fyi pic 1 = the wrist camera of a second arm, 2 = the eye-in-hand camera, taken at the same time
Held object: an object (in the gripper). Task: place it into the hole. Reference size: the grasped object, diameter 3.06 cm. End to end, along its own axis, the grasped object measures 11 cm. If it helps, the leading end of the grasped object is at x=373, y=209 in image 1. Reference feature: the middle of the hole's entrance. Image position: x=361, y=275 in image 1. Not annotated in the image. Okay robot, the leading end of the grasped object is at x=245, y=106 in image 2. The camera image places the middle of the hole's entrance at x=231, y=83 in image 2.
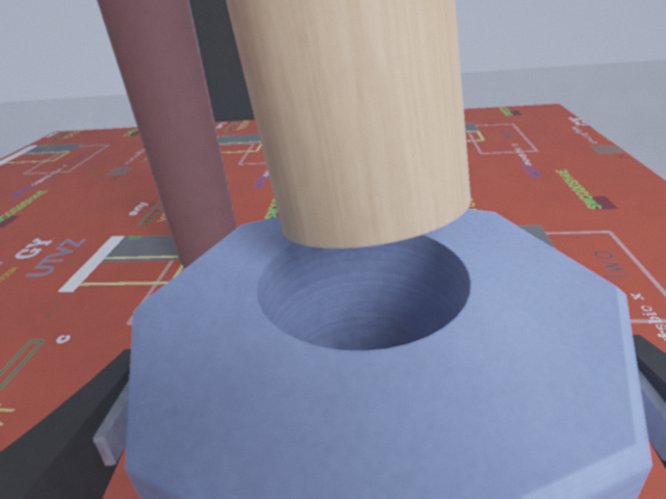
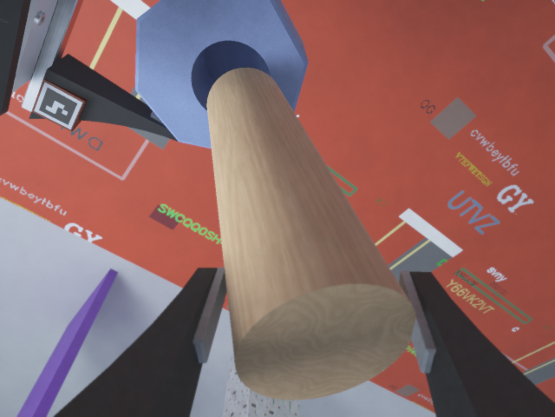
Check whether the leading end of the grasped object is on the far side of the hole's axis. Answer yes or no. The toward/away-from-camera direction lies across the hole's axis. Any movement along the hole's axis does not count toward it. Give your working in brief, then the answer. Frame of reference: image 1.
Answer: Image 1: leading end at x=373, y=209, hole at x=361, y=275
Image 2: leading end at x=245, y=106, hole at x=231, y=83
Let g be the gap along the axis, d the offset away from image 1's camera, and s the offset to the right in image 1
s ≈ 2.3 mm
In image 1 it looks 10.8 mm out along the axis: 0.82 g + 0.57 d - 0.01 s = 10.8
In image 2 it looks 7.9 mm across the axis (right is positive): 0.96 d - 0.28 s = 7.9
Solving: g = 7.0 mm, d = 8.9 mm
Answer: Yes

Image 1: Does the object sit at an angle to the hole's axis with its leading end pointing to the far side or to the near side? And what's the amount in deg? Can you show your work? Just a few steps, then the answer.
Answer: If it were straight, the object would be seen about 64° from end-on
It's seen about 72° from end-on
Its tail end leans 72 - 64 = 8° to the far side, so its leading end points to the near side
Answer: 8° to the near side

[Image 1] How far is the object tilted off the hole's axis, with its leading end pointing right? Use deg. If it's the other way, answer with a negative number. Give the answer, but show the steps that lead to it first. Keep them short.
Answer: Leading end at x=373, y=209
20 mm back along its center line: x=352, y=82
If it were straight, that would be at x=368, y=83
The difference has a component of 16.1 px left
At about 6.91 px/mm, that's 16.1 / 6.91 = 2.3 mm
Its tail end leans asin(2.3 / 20) = 7° that way, so its leading end points right
Answer: 7
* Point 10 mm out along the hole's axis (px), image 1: x=358, y=218
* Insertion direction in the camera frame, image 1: [0.08, 0.86, 0.50]
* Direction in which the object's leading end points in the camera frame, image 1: [0.19, 0.92, 0.35]
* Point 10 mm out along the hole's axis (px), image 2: x=228, y=91
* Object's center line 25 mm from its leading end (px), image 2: x=254, y=132
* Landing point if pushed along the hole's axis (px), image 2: x=246, y=100
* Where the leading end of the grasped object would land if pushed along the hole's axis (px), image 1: x=374, y=245

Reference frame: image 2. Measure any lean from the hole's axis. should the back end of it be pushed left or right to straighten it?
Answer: left

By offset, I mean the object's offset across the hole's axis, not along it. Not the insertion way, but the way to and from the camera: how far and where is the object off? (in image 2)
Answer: 5.3 mm too far from the camera
